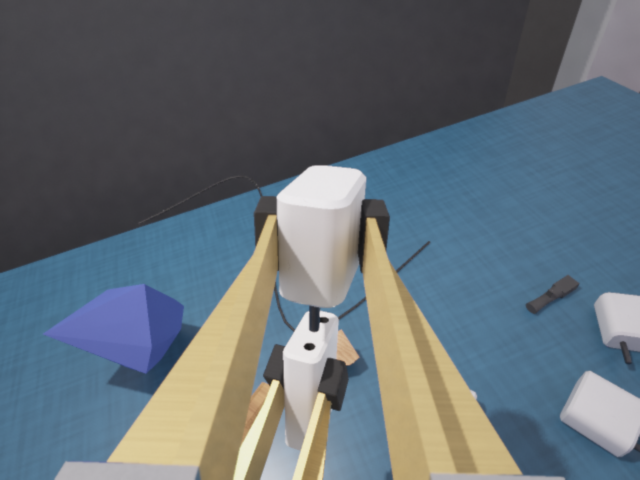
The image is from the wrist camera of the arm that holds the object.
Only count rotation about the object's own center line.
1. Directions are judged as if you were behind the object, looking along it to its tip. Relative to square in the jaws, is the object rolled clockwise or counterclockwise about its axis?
clockwise
